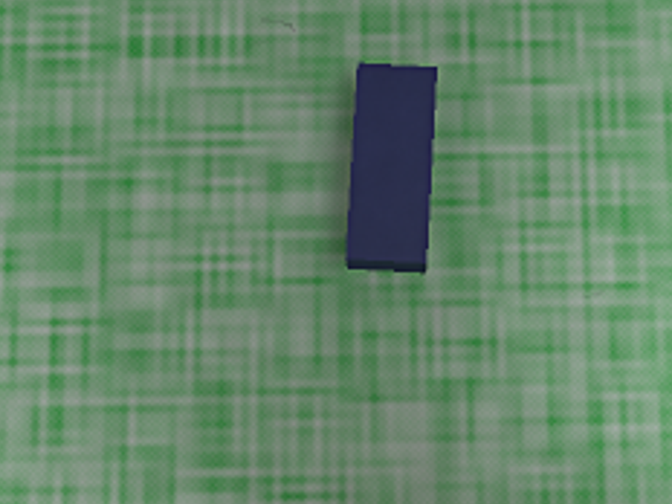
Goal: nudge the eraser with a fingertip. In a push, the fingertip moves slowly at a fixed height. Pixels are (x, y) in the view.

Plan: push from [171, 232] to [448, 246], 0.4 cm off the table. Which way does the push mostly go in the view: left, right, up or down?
right

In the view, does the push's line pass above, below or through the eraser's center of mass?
Below it

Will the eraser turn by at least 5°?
Yes.
